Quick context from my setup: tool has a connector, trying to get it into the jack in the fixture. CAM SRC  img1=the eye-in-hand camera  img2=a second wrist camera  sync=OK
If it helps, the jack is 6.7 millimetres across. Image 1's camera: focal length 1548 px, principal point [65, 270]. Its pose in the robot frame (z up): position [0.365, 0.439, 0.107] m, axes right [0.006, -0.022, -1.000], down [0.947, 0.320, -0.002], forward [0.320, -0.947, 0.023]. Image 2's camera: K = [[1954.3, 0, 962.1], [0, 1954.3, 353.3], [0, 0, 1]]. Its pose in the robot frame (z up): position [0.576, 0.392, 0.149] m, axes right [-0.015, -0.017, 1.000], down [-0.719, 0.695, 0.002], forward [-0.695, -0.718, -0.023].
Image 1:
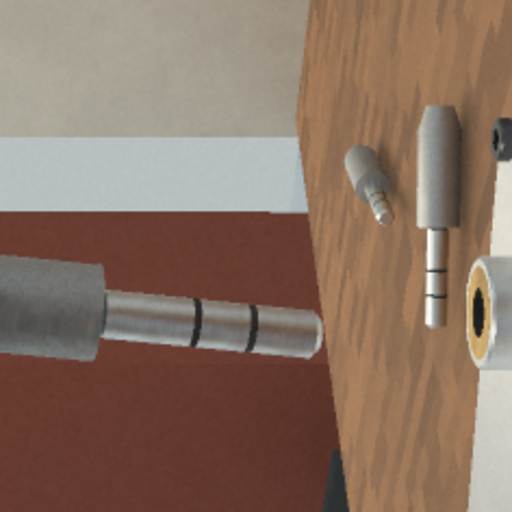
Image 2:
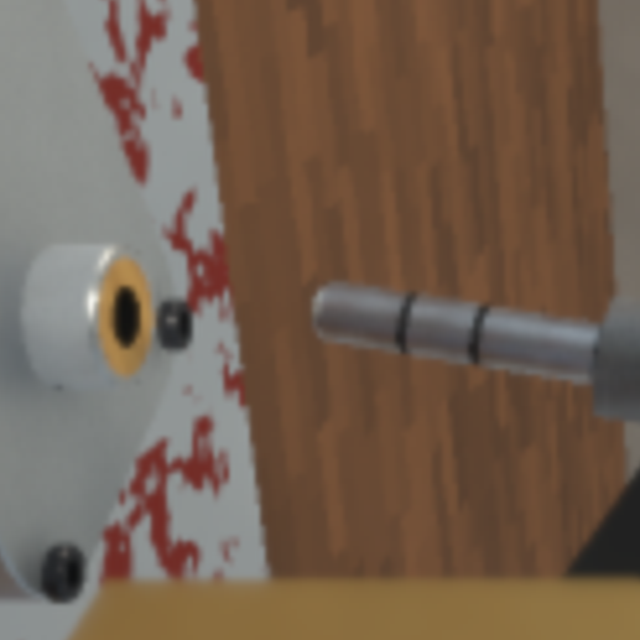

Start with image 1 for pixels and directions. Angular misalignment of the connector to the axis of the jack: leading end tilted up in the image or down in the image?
down
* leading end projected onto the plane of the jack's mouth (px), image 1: [479, 335]
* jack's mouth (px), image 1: [478, 313]
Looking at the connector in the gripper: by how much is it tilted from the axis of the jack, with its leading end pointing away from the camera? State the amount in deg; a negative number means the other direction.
+8
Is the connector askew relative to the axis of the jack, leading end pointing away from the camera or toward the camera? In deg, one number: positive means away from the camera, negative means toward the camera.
+8
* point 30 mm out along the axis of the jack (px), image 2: [410, 317]
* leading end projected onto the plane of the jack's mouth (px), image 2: [113, 308]
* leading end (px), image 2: [320, 308]
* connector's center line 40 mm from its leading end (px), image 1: [21, 305]
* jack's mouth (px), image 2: [126, 316]
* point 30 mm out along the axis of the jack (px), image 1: [254, 312]
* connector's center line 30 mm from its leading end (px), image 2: [607, 355]
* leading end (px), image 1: [317, 335]
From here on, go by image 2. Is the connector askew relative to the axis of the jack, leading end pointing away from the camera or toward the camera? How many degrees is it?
toward, 1°
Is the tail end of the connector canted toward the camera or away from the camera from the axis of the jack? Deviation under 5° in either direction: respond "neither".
neither
